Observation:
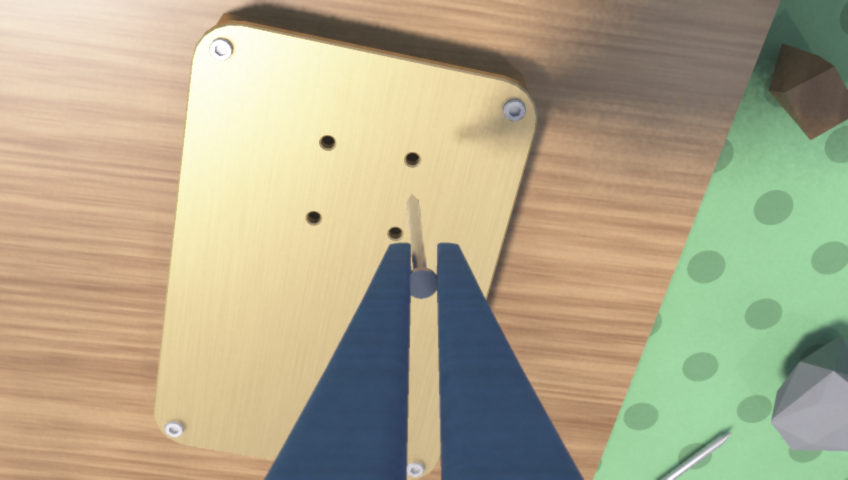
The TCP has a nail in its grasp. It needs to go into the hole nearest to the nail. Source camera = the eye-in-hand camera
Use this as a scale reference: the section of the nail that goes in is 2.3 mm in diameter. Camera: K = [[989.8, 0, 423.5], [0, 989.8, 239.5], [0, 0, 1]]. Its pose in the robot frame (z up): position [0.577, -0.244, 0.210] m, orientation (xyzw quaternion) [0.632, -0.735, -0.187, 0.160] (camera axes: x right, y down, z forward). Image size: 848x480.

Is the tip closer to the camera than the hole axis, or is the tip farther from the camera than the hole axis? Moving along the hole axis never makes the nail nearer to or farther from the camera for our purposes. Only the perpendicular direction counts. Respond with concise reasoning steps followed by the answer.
Tip at [412, 194], hole at [412, 159]
Gap along the axis ≈ 21.5 mm
Pushed straight in, it lands at [413, 148]
Its miss has a component of 11.5 px closer to the camera
Scale that way ≈ 4.53 px/mm
Offset = 11.5 / 4.53 = 2.5 mm
=> Closer
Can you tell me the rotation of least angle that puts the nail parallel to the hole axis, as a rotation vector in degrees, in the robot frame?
[-3, 0, 0]
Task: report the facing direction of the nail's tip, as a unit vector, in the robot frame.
[-0.01, 0.06, -1.00]
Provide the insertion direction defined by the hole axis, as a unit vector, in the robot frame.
[0.00, 0.00, -1.00]
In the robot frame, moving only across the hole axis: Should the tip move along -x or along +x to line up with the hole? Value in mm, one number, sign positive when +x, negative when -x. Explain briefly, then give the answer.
Move right ≈ -0.1 mm, along [-0.18, -0.98, 0.00]
Move farther from the camera ≈ 2.5 mm, along [-0.98, 0.18, 0.00]
x: -0.1 × -0.18 + 2.5 × -0.98 = -2.4 mm
=> -2.4
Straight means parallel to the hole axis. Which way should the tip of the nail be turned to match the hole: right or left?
Right
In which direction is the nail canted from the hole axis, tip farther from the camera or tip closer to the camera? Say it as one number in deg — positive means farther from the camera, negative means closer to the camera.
1
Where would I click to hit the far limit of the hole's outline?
[412, 166]
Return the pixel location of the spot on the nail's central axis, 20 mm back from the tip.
[417, 245]
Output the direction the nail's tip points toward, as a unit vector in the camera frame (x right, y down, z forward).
[-0.06, -0.46, 0.88]
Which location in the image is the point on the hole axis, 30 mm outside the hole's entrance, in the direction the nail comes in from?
[410, 228]
